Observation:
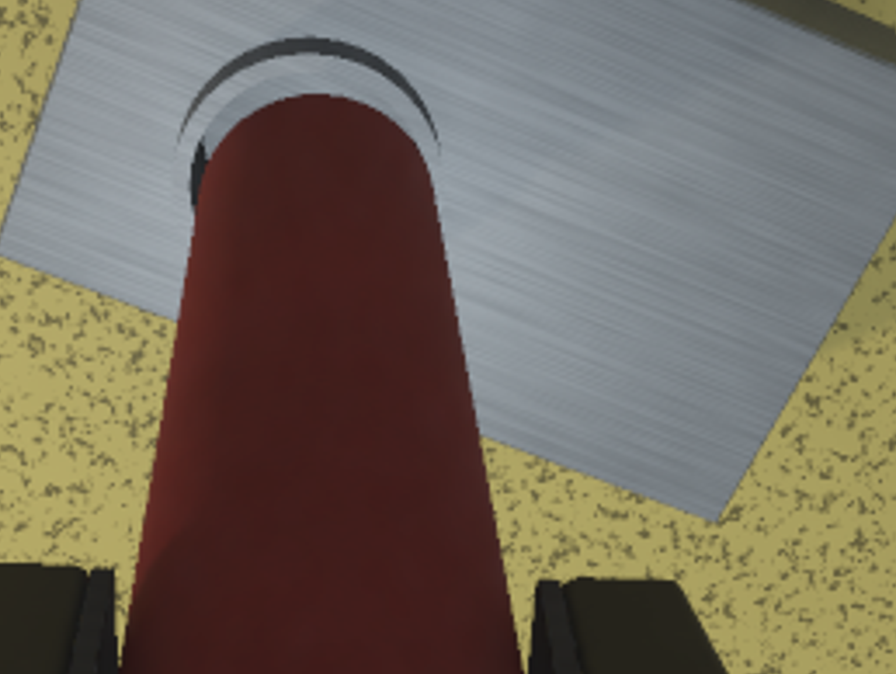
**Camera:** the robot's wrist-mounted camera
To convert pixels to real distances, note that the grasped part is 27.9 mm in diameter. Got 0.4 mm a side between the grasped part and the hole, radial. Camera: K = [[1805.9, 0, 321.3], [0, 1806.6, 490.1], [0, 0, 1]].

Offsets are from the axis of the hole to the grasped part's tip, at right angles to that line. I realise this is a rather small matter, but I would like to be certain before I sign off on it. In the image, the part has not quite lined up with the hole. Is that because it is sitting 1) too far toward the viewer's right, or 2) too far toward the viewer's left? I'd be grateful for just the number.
1

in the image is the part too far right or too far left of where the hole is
too far right

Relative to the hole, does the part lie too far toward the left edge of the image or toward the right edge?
It lies too far toward the right edge.
